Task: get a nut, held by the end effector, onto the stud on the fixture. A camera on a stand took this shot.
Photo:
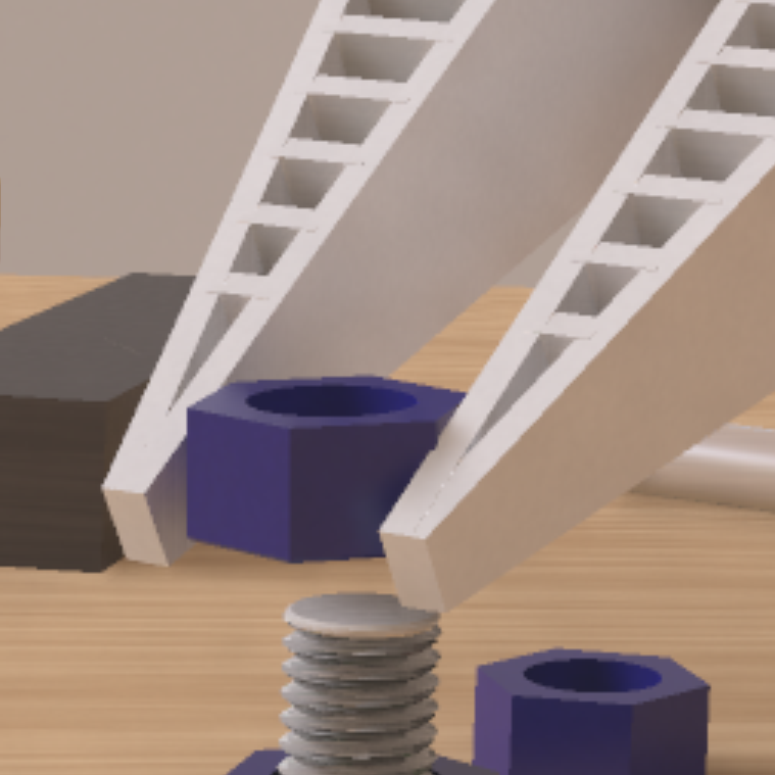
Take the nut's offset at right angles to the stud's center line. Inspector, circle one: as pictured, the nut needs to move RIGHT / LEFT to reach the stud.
Right
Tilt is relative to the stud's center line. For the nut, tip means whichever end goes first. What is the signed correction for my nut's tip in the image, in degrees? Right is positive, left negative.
-2°
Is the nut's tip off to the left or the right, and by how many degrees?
The right, 2°
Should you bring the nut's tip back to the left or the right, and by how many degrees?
The left, 2°
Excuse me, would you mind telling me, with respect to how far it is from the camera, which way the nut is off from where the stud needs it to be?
Too far from the camera
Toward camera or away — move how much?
5.8 mm toward the camera.
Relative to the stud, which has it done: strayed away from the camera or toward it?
away
